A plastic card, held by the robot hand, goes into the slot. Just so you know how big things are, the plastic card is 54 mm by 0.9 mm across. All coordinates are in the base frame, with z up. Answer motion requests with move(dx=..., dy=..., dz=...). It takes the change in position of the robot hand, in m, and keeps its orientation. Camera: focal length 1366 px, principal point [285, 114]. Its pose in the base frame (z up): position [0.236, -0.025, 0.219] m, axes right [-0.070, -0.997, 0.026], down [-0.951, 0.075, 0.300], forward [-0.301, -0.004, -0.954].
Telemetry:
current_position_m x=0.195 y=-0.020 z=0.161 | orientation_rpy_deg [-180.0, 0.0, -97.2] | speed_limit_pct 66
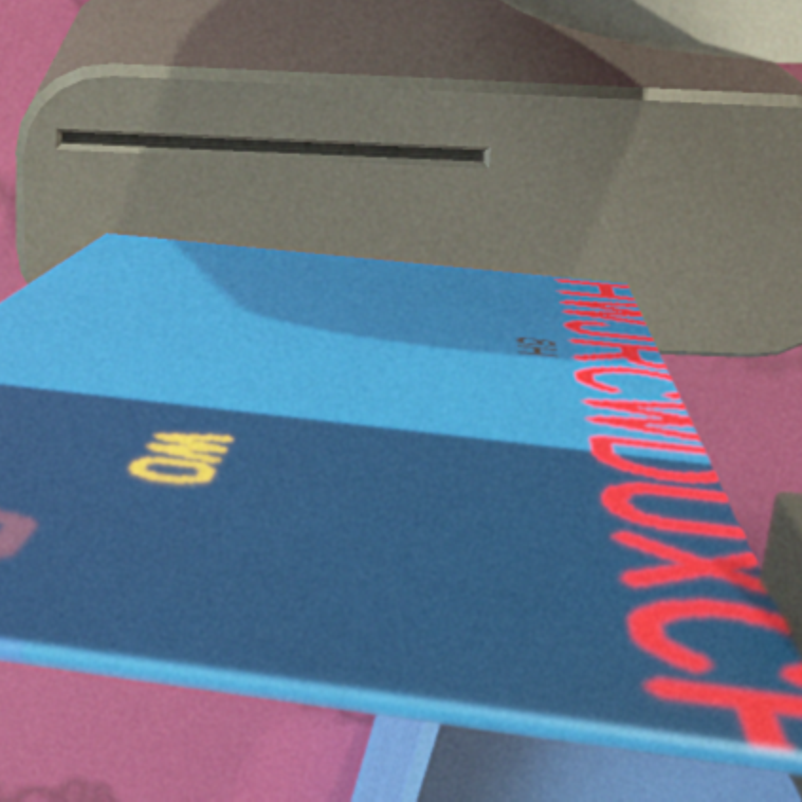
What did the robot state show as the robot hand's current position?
x=0.195 y=-0.020 z=0.161
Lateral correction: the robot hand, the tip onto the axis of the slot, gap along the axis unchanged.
move(dx=0.001, dy=0.008, dz=0.000)
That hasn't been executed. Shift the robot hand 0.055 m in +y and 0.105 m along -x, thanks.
move(dx=-0.105, dy=0.055, dz=0.000)
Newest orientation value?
[-180.0, 0.0, -97.2]
